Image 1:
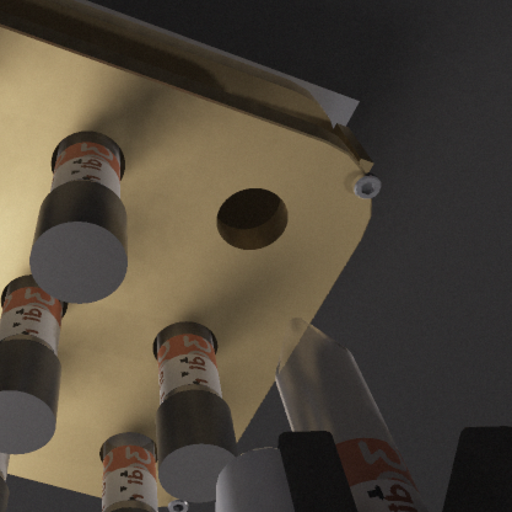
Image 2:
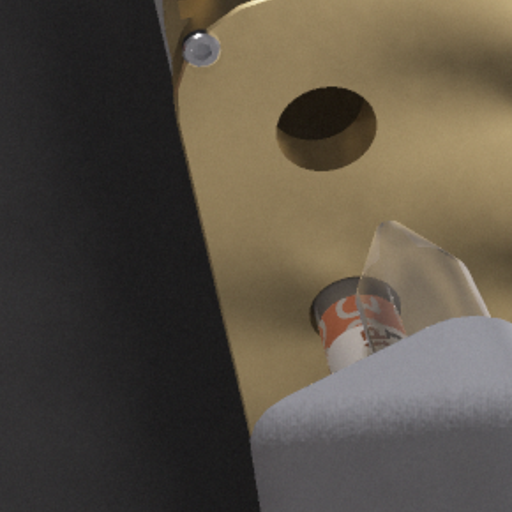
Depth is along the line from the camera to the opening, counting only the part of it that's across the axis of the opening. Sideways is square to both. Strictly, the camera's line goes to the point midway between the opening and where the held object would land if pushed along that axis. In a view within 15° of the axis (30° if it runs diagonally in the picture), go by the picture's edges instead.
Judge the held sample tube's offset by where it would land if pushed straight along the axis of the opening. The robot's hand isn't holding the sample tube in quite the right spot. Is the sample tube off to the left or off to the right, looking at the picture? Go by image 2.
It's off to the right.
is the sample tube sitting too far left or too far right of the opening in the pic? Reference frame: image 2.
too far right
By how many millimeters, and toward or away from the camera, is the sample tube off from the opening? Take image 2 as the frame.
4 mm toward the camera.
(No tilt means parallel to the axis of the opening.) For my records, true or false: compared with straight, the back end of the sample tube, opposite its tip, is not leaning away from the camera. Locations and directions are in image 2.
True
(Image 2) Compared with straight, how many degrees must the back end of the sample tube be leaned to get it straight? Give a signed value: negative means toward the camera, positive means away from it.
+3°
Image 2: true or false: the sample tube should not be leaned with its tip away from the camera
true
